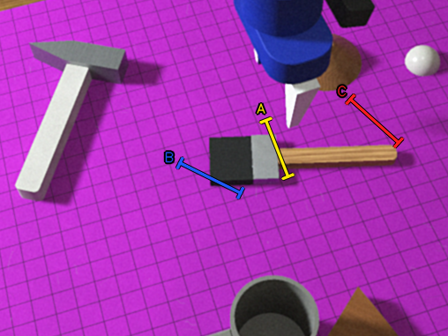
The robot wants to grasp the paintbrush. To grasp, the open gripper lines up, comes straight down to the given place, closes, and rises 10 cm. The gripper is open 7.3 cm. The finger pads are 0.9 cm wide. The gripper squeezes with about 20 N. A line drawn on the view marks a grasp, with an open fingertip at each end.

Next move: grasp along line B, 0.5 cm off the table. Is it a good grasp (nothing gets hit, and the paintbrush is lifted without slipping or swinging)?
No
